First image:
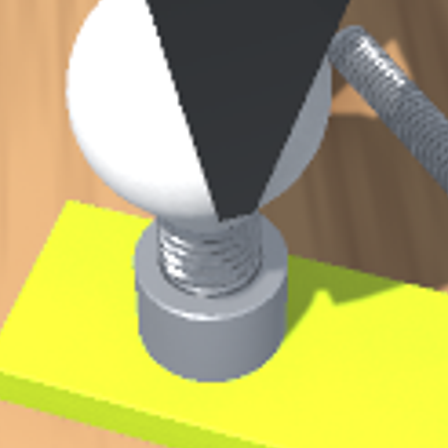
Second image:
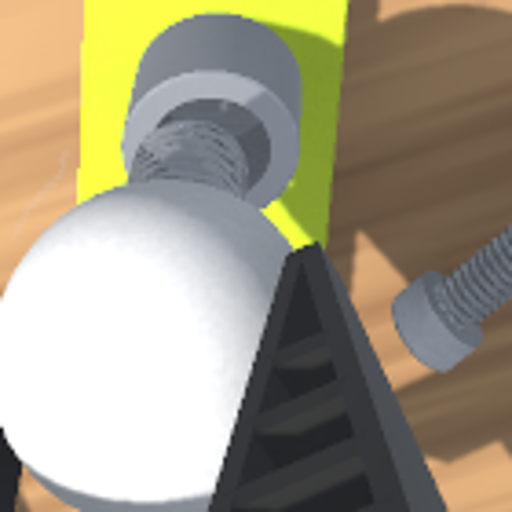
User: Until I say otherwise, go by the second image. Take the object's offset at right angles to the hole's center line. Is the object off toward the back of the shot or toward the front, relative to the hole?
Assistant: Toward the back

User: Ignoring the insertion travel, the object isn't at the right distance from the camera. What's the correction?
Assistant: Bring it closer to the camera.

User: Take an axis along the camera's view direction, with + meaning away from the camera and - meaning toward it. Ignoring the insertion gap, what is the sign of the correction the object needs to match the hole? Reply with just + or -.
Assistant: -

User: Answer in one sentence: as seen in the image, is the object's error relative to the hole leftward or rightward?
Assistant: Its error is leftward.

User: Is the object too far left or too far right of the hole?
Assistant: left
